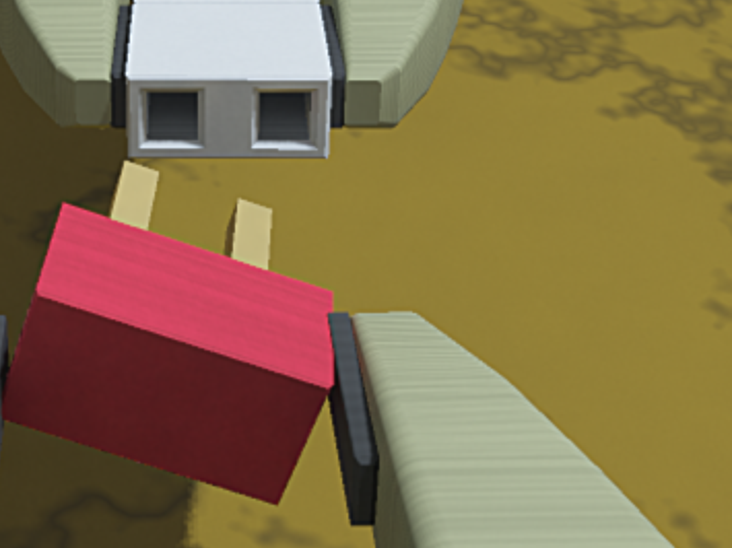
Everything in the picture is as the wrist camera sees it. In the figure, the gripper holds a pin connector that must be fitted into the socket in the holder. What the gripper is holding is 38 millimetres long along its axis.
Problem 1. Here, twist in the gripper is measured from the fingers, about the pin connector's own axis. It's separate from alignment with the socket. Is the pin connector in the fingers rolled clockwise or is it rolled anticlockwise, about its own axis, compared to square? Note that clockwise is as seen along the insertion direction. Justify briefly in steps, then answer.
Across its tip, its midline runs from [119, 175] to [265, 224]
Square in the fingers, that would run from [116, 197] to [270, 202]
So it's rolled about 18° clockwise
Answer: clockwise
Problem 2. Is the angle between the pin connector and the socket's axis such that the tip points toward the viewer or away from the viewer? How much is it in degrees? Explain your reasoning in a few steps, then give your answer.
Tip at [193, 200]
30 mm back along its center line: [168, 355]
If it were straight, that would be at [191, 354]
The difference has a component of 1.0 px away from the viewer
At about 10.01 px/mm, that's 1.0 / 10.01 = 0.1 mm
Its tail end leans asin(0.1 / 30) = 0° that way
Answer: 0 deg
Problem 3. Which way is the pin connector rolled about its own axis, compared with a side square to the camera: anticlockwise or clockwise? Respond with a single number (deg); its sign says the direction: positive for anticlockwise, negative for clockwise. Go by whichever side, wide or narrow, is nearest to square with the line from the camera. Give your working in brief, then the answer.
Across its tip, its midline runs from [119, 175] to [265, 224]
Square to the camera, that would run from [116, 188] to [269, 212]
So it's rolled about 10° clockwise
Answer: -10
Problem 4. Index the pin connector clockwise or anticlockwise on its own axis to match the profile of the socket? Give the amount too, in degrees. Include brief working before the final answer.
Across its tip, its midline runs from [119, 175] to [265, 224]
Matched to the socket, that would run from [116, 197] to [270, 202]
So it's rolled about 18° clockwise
Answer: 18 deg anticlockwise
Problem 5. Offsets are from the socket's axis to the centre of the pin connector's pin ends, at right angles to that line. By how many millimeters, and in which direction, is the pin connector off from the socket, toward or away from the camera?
3.5 mm away from the camera
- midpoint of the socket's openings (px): [228, 118]
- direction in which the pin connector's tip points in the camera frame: [0.07, -0.49, 0.87]
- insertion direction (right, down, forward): [0.01, -0.49, 0.87]
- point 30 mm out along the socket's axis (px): [232, 249]
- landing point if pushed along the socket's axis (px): [193, 149]
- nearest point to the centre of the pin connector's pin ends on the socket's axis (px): [230, 167]
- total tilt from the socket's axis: 4 deg
